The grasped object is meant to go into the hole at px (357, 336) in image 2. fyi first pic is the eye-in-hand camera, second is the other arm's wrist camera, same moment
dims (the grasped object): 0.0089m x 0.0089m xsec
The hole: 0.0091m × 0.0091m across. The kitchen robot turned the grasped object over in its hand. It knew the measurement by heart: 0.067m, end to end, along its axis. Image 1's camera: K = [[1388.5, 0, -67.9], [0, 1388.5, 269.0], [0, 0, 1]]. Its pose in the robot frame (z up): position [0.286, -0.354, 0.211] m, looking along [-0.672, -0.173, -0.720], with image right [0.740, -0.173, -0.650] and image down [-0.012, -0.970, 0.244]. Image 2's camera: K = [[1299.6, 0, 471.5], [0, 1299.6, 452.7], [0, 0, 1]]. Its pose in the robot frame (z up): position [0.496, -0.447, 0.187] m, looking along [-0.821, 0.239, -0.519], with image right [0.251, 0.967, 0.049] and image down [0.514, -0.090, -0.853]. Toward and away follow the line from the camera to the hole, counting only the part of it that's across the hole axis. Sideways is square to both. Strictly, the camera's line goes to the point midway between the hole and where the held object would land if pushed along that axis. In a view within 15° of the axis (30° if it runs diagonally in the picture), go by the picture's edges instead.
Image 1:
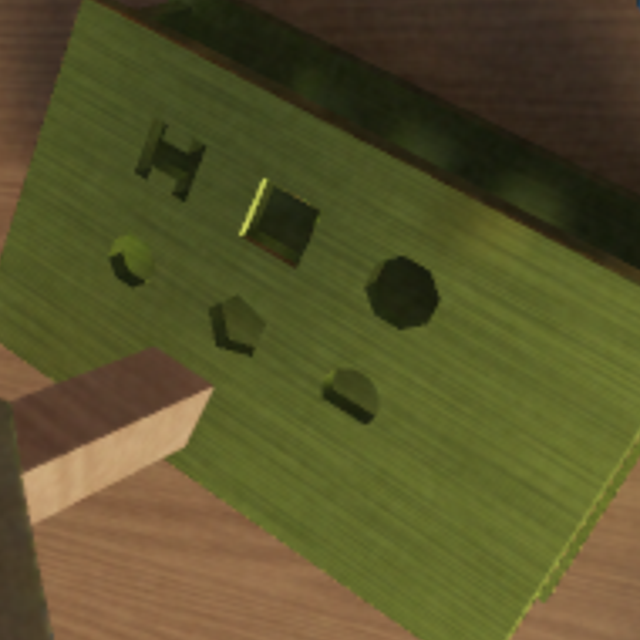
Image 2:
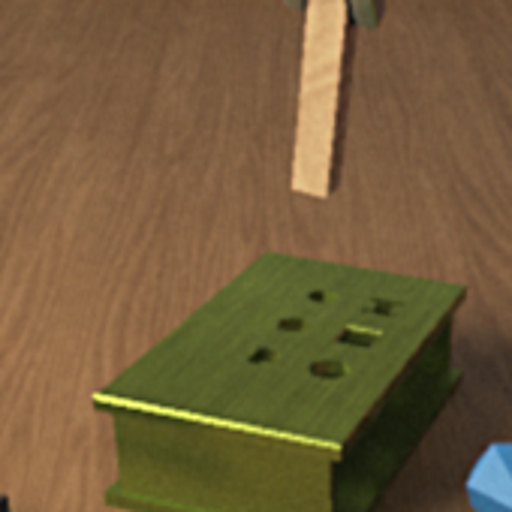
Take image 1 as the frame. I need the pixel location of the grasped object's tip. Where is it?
[170, 395]
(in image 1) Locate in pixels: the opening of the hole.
[280, 223]
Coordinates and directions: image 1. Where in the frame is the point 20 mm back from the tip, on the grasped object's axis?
[81, 435]
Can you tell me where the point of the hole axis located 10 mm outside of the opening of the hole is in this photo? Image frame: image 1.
[246, 239]
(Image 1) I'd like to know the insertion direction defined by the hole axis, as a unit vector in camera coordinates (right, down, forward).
[0.65, -0.24, 0.72]
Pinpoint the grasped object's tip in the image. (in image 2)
[316, 188]
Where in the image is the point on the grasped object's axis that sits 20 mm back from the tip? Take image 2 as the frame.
[324, 108]
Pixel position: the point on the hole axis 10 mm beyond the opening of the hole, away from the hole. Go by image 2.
[357, 302]
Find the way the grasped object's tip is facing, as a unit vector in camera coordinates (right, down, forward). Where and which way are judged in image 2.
[-0.16, 0.83, 0.54]
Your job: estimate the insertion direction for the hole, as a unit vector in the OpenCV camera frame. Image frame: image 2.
[-0.05, 0.85, 0.52]
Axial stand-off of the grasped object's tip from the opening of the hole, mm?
44 mm
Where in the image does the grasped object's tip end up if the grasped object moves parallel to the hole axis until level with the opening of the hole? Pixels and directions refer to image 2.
[318, 350]
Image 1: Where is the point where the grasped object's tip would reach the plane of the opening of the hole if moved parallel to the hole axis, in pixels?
[332, 300]
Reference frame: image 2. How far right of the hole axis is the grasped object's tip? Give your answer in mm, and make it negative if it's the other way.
-10
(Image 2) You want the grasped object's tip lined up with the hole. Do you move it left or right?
right
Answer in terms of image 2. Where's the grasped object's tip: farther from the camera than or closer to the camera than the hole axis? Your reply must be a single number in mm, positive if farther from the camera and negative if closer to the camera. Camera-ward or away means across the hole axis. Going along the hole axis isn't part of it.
-8
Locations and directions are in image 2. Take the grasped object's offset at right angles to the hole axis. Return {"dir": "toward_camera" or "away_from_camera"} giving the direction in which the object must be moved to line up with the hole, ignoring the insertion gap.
{"dir": "away_from_camera"}
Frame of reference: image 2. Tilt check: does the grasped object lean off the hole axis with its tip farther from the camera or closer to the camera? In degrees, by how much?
2° farther
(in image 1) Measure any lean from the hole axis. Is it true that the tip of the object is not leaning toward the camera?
Yes
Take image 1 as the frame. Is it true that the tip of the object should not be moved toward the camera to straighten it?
No
